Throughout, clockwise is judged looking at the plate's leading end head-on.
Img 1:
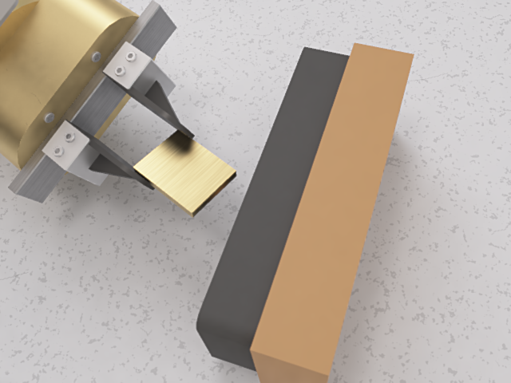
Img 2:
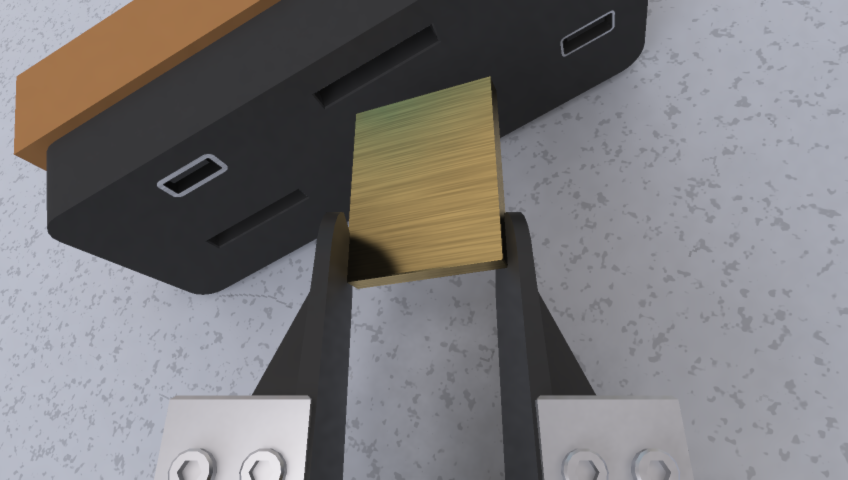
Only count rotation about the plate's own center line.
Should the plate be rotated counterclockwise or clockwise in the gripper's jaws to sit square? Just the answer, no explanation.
Counterclockwise
